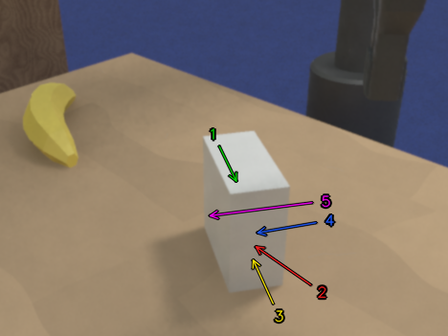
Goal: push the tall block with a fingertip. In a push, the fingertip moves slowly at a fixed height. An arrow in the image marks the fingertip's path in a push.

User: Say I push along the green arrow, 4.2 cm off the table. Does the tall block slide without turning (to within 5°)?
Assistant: Yes
